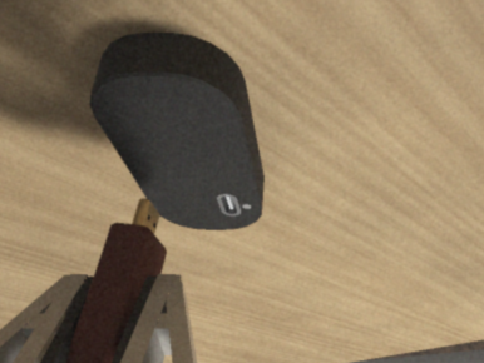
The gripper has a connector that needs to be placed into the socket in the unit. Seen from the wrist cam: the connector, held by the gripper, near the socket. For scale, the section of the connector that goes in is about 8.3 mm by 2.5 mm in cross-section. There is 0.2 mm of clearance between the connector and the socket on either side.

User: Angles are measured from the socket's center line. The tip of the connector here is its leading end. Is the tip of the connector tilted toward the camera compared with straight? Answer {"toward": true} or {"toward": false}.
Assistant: {"toward": true}

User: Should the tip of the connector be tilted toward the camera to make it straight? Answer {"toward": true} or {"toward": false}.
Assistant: {"toward": false}

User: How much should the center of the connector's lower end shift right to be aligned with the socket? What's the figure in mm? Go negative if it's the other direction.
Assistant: 17

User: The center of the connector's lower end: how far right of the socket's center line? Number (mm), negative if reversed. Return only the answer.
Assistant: -17

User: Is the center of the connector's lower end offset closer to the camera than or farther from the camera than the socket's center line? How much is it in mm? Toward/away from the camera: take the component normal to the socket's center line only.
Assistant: closer, 8 mm

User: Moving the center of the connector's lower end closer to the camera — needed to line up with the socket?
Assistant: no

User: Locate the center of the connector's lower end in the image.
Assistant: (150, 206)

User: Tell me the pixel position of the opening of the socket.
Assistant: (229, 205)

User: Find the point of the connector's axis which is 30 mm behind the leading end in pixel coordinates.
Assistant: (107, 349)

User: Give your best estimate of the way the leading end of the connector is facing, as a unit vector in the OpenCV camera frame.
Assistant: [0.12, -0.90, 0.41]

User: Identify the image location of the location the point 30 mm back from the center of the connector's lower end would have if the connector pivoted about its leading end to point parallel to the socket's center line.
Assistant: (122, 349)

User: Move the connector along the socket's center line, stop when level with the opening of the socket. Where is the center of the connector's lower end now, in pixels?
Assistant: (156, 176)
